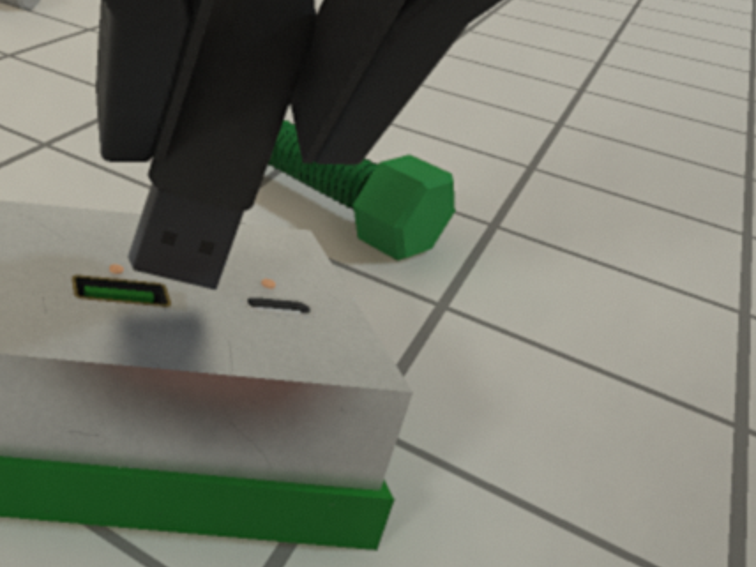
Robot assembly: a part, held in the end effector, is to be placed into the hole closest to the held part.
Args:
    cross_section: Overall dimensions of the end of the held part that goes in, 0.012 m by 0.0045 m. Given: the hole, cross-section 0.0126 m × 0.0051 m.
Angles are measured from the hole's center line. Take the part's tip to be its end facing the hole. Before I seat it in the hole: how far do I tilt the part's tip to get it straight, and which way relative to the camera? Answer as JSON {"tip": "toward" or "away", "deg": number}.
{"tip": "away", "deg": 10}

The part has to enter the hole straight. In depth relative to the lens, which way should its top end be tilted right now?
Toward the lens

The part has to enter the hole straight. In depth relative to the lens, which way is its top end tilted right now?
Away from the lens

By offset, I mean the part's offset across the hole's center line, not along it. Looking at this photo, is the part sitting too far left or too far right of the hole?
It's sitting too far right.

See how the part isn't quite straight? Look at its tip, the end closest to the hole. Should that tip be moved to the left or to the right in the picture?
Right
